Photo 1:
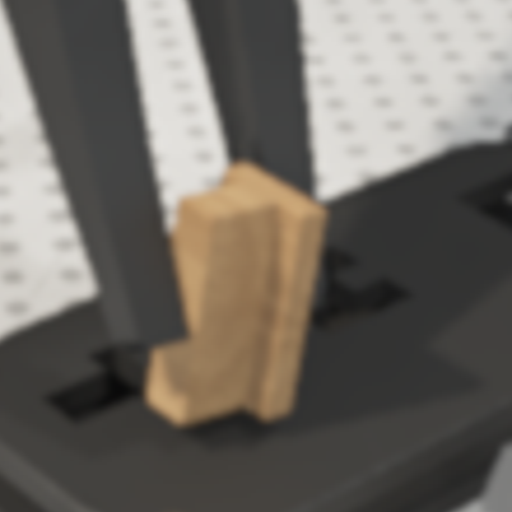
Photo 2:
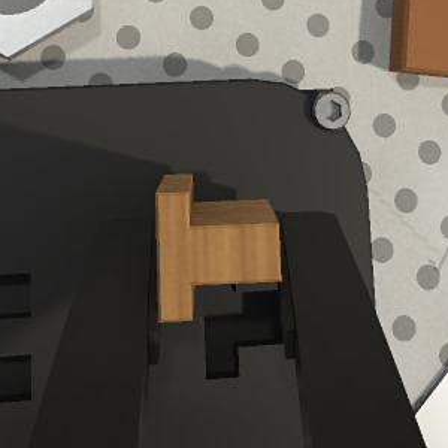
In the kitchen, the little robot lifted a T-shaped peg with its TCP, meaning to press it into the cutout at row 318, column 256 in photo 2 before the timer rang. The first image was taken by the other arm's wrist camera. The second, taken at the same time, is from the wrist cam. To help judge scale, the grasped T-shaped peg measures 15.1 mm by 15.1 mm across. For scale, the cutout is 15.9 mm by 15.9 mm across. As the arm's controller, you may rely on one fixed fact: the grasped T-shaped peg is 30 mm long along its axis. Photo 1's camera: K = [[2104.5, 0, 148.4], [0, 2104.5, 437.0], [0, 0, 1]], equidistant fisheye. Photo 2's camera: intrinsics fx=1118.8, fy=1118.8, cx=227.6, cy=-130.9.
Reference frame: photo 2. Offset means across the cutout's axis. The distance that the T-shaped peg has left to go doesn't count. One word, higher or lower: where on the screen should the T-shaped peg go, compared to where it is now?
lower
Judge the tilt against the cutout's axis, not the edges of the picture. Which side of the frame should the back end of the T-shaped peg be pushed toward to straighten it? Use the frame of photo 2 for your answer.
Right
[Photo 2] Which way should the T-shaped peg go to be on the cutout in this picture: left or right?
right
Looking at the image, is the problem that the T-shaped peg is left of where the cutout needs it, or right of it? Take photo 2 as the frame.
It's left of it.
